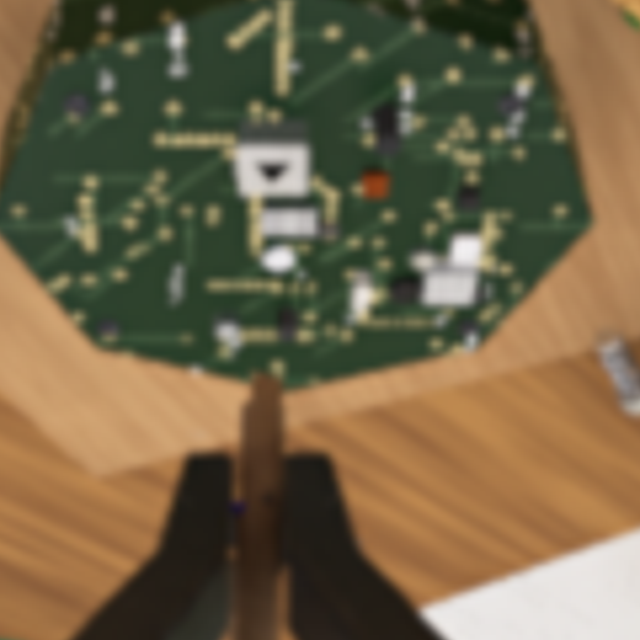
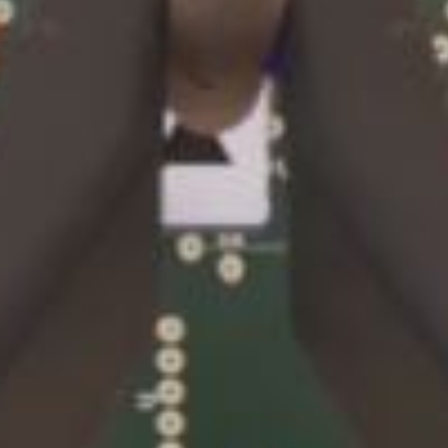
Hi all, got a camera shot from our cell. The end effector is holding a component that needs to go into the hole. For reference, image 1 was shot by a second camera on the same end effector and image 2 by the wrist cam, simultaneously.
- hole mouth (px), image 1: (272, 171)
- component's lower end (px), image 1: (264, 379)
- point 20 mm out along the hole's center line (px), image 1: (273, 267)
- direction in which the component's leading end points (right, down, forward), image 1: [0.04, -0.75, 0.66]
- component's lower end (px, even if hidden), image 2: (210, 95)
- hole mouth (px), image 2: (192, 140)
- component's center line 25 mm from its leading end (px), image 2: (224, 10)
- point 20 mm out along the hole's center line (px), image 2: (189, 91)
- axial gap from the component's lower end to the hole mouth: 43.3 mm
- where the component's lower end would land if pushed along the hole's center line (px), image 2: (212, 203)
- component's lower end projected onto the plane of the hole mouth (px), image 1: (263, 152)
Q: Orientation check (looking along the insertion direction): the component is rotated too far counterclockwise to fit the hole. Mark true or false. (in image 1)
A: False
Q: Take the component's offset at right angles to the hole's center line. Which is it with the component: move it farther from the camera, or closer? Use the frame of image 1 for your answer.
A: Move it farther from the camera, 4.5 mm.
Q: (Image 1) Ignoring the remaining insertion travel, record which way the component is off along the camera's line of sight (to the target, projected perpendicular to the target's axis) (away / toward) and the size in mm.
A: Toward, 4.5 mm
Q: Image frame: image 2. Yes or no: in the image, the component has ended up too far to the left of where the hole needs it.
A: No
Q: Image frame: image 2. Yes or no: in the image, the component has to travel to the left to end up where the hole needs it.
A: Yes
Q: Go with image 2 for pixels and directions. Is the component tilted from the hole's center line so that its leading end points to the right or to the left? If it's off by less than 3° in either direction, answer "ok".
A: ok
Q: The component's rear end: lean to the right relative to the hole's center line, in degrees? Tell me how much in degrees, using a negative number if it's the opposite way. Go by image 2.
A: 2.0
